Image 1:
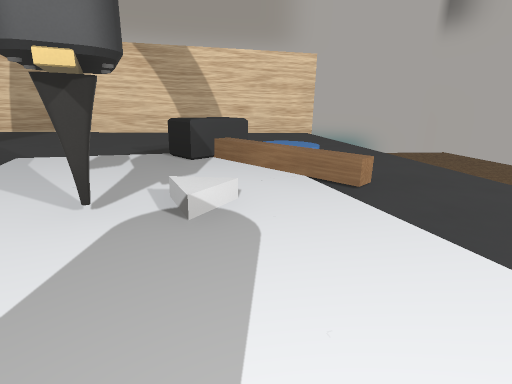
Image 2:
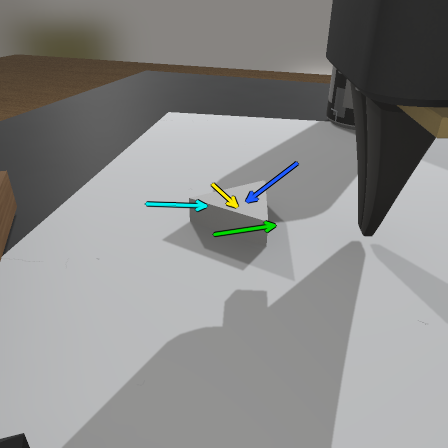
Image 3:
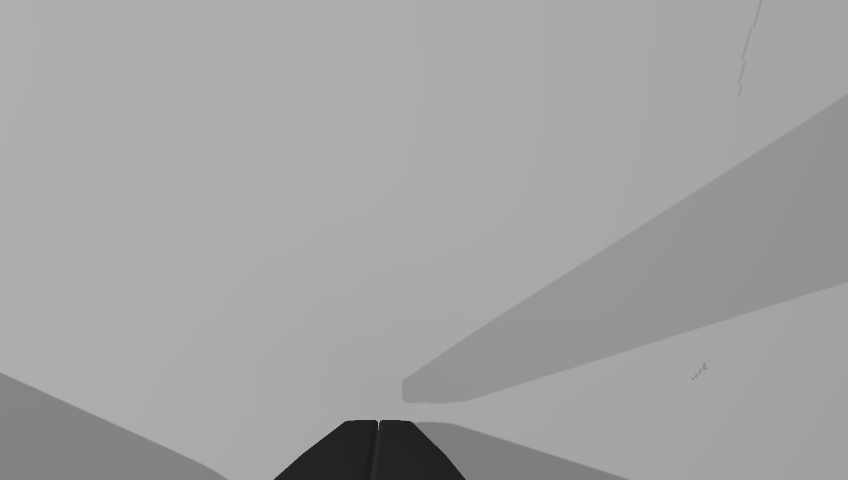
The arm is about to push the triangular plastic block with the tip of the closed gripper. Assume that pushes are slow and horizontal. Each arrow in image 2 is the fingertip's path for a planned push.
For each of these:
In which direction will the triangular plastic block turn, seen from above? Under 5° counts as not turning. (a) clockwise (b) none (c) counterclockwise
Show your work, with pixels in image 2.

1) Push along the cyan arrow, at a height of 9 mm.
Center of mass: (240, 210)
Path: (147, 203) to (205, 205)
Looking along the push, its line passes 1 mm left of the center of mass.
That leaves almost no lever to turn it.
Answer: b
